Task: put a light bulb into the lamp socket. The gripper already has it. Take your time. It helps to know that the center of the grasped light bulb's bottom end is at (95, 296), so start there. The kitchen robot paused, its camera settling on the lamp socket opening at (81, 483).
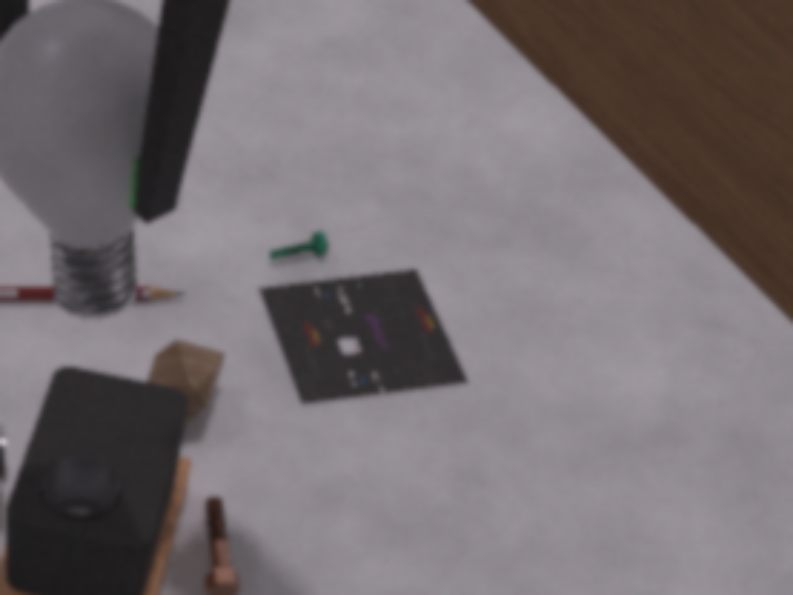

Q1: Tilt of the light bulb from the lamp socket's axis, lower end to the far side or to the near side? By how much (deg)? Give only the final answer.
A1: Near side, 9 deg
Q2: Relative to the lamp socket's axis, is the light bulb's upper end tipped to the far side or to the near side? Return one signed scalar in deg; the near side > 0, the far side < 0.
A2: -9
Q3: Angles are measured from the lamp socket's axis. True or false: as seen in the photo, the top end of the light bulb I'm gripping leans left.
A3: True
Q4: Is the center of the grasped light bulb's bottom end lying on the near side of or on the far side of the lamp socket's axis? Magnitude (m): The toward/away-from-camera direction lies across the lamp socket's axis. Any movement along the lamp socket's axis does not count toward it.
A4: 0.000 m
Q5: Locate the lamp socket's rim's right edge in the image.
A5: (118, 486)
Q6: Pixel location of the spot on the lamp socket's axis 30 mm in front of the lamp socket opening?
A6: (85, 429)
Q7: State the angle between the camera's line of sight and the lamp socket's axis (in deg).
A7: 39 deg
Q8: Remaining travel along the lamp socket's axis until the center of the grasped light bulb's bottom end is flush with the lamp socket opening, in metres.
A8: 0.092 m
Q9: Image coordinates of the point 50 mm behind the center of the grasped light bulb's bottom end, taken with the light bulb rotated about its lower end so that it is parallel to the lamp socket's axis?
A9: (106, 161)
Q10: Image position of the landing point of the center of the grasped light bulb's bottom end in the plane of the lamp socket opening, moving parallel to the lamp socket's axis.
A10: (81, 484)
